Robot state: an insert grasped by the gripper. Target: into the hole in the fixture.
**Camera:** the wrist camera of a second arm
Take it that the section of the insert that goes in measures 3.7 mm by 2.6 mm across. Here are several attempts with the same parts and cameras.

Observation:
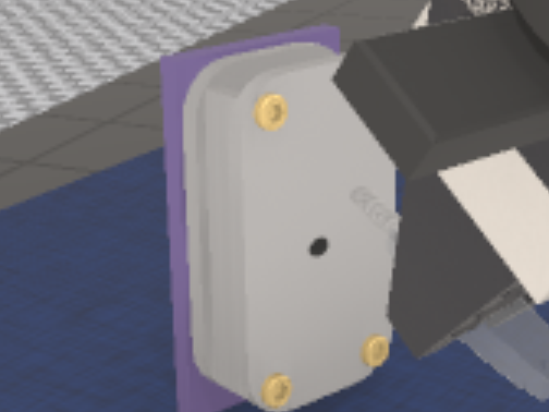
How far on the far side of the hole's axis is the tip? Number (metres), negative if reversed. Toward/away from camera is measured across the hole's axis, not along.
-0.0187

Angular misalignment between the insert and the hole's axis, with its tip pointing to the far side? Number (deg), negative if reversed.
1.1

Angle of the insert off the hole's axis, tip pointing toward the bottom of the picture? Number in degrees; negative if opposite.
-17.8
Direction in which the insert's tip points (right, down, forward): [-0.50, -0.53, 0.68]
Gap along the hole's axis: 0.0221 m

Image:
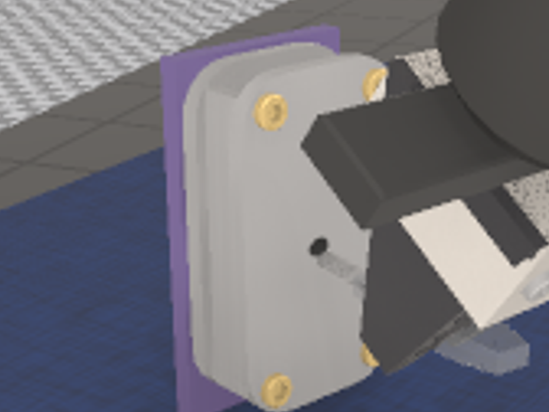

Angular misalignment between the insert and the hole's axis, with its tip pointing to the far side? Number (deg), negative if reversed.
6.6

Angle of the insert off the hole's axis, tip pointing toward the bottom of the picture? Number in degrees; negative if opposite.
-3.6
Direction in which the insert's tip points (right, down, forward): [-0.54, -0.29, 0.79]
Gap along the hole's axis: 0.0022 m

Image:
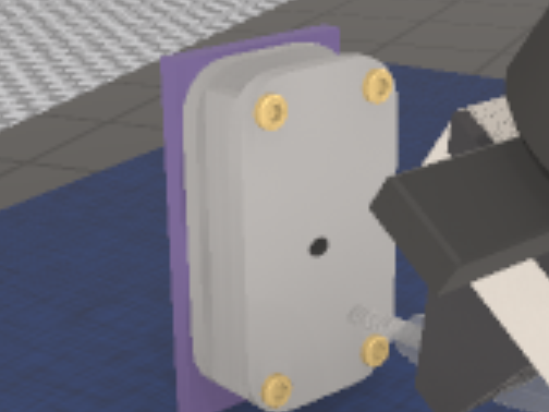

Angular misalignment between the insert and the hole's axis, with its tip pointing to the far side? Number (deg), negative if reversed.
1.7

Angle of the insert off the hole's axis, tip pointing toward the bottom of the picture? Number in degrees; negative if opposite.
2.6
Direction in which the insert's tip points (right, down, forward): [-0.65, -0.21, 0.73]
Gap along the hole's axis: 0.0122 m

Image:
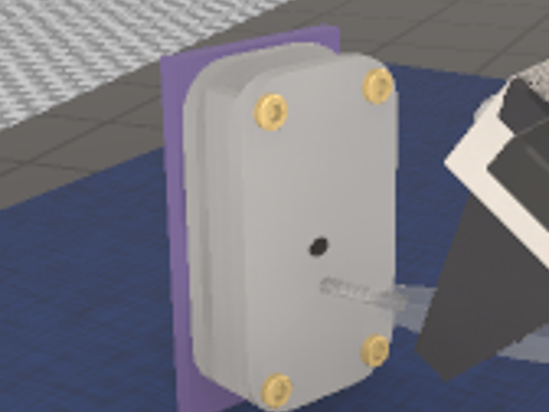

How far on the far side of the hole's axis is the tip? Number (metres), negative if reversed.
0.0021

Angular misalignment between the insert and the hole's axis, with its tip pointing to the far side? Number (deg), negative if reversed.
-12.7

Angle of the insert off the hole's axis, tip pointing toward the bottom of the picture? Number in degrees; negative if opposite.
7.8
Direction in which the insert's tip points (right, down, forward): [-0.82, -0.19, 0.54]
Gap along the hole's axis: 0.0026 m

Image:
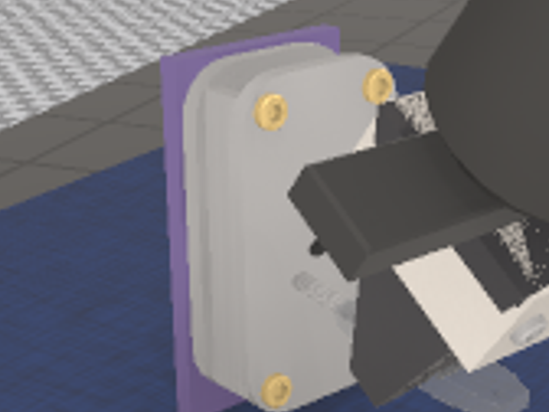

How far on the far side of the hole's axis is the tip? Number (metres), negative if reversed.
-0.0044

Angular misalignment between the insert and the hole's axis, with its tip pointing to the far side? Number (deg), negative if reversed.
-3.8

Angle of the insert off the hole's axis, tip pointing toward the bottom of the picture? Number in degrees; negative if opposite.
-5.4
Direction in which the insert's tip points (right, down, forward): [-0.65, -0.37, 0.66]
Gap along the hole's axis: 0.0030 m

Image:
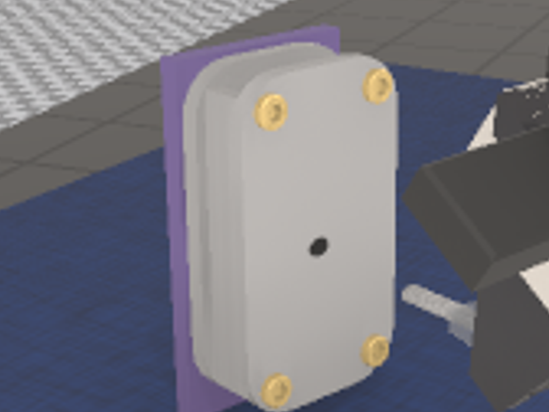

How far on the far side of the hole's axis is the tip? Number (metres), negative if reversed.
0.0008

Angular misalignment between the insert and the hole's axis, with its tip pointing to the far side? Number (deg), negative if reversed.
3.3
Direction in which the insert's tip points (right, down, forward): [-0.60, -0.26, 0.75]
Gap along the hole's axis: 0.0217 m

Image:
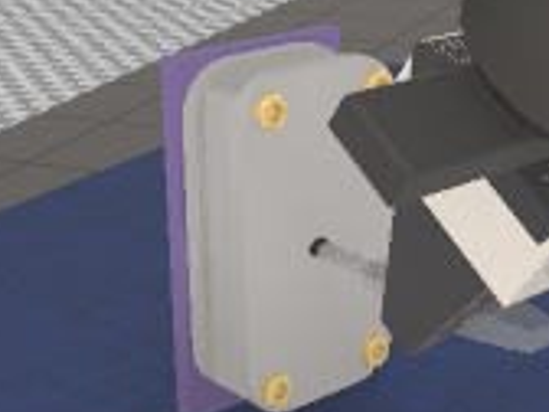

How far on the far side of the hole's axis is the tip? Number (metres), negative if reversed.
0.0000

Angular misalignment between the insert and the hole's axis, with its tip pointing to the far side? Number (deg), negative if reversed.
0.0

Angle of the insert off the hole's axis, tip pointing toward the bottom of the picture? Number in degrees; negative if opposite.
0.0
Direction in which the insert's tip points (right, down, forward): [-0.65, -0.26, 0.71]
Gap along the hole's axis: 0.0017 m

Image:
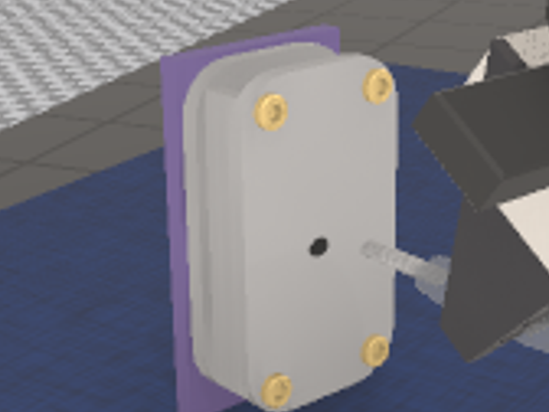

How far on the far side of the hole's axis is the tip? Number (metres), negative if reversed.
-0.0017

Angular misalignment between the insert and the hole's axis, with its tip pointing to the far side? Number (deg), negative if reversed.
-7.7

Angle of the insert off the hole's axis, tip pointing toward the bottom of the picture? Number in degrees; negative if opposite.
-0.6
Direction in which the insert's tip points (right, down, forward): [-0.73, -0.31, 0.61]
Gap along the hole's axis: 0.0119 m
